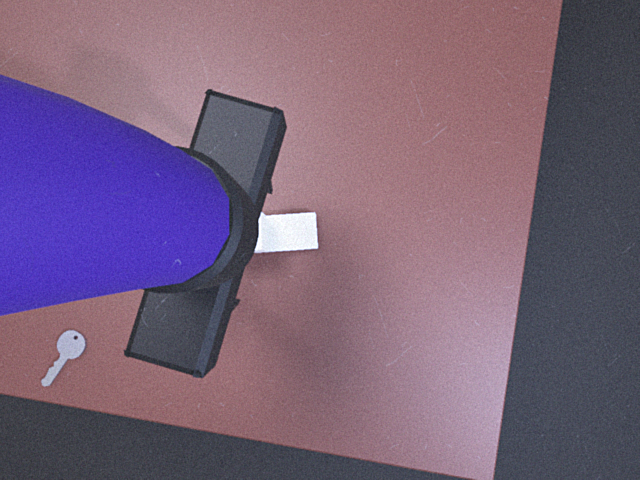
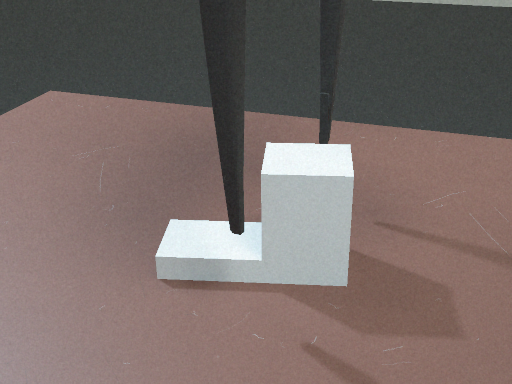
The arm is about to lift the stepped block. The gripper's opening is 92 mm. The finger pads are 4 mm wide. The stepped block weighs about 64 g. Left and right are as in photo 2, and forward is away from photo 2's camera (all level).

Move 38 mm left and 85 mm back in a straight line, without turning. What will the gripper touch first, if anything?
The stepped block
